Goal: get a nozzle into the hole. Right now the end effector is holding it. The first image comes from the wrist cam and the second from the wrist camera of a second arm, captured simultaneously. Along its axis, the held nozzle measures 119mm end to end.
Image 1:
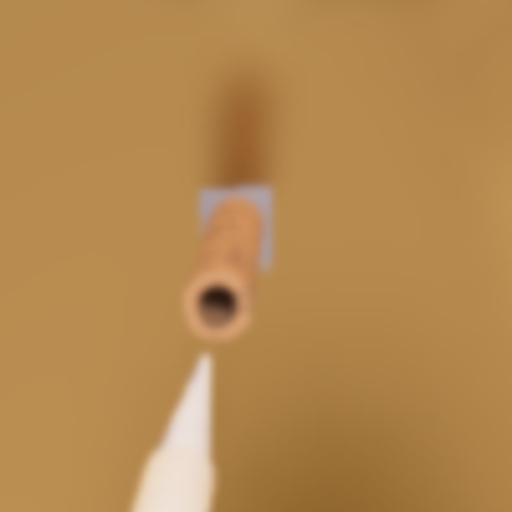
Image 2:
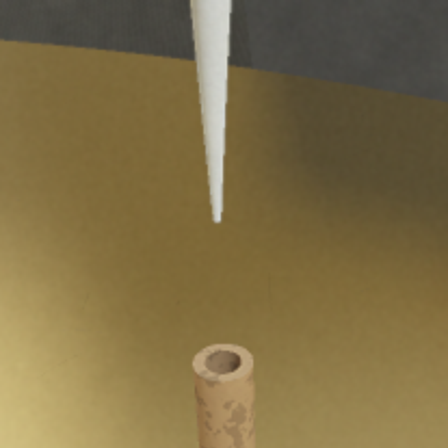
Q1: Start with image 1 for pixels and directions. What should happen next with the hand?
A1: It's lined up and straight, so guide it straight in.
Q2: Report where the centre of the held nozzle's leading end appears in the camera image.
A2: (205, 360)
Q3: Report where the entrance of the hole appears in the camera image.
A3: (217, 305)
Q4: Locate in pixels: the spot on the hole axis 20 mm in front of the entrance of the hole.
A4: (209, 339)
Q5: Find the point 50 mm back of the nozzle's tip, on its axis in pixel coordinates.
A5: (175, 493)
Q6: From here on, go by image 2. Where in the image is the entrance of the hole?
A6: (223, 362)
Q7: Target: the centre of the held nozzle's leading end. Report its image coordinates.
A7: (217, 219)
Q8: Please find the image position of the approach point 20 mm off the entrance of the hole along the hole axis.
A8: (219, 273)
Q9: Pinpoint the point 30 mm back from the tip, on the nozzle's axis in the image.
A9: (211, 57)
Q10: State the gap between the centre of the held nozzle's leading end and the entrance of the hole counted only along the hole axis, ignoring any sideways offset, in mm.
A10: 31.2 mm
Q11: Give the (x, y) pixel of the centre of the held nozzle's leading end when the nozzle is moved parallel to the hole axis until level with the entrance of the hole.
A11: (222, 362)
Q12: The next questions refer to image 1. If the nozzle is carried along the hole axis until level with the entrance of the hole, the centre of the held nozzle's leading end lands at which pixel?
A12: (218, 305)
